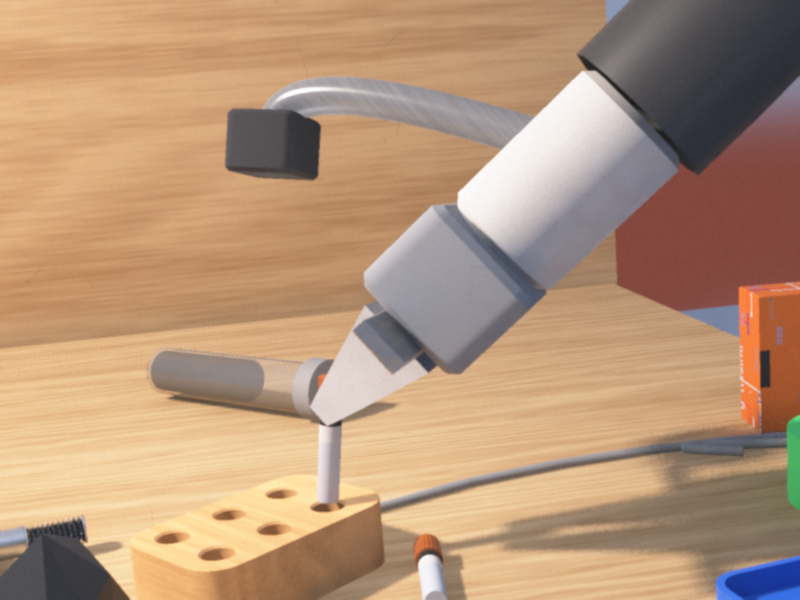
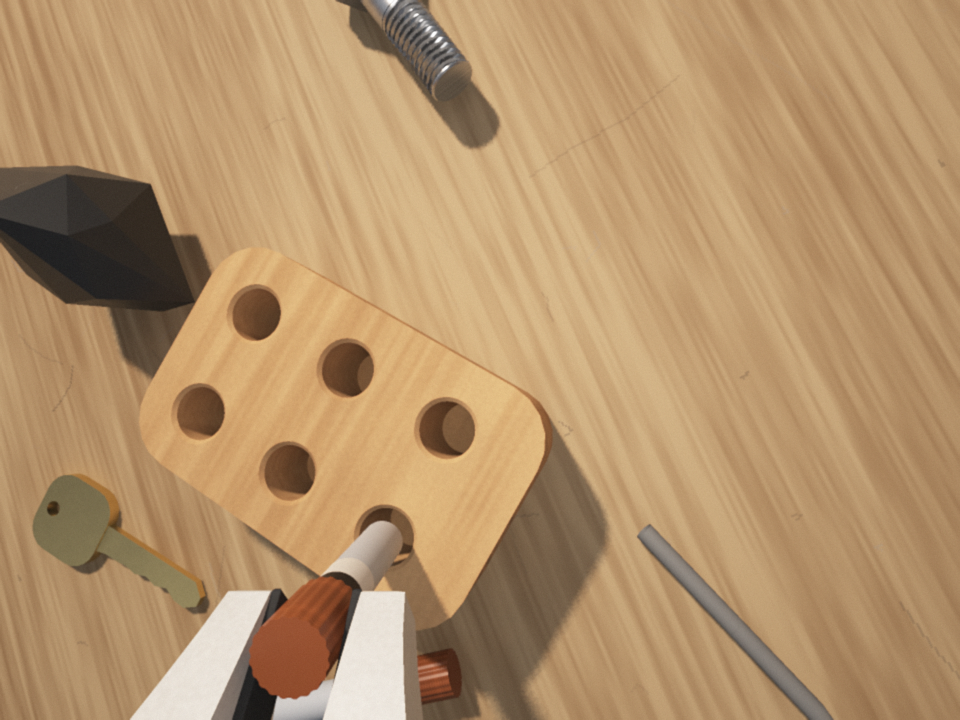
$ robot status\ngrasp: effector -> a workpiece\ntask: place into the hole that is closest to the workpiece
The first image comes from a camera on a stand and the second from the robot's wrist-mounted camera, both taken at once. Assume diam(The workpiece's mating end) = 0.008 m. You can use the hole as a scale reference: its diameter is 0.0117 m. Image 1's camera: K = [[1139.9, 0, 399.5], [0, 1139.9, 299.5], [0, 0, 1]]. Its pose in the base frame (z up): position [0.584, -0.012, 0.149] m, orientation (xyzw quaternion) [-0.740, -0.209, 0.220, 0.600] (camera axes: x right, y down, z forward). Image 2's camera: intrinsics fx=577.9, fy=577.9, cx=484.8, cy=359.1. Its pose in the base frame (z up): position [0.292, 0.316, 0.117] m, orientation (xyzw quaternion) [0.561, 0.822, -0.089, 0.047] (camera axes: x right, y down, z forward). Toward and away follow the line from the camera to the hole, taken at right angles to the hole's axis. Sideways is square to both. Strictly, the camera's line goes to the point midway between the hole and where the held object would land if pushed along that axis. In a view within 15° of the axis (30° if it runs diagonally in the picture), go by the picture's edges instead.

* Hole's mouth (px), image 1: (328, 505)
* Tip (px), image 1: (328, 500)
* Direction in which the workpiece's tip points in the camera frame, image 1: [-0.04, 0.99, 0.11]
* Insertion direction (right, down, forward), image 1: [0.07, 0.98, 0.18]
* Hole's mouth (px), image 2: (384, 538)
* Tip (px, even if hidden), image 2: (383, 539)
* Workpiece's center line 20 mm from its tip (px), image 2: (353, 577)
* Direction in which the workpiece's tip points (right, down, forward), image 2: [0.08, 0.00, 1.00]
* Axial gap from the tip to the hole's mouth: 1.7 mm
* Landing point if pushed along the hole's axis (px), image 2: (386, 538)
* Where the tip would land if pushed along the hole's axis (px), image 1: (328, 505)
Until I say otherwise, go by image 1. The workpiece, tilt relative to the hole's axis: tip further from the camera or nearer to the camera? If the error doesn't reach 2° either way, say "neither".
Nearer
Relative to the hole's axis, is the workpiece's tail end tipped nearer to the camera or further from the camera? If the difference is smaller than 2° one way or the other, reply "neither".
Further
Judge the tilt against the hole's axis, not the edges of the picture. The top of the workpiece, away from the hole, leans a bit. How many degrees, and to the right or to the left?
7° to the right
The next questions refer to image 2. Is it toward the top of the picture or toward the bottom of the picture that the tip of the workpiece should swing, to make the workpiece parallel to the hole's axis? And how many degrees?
8° down
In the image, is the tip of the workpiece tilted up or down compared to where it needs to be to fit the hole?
up
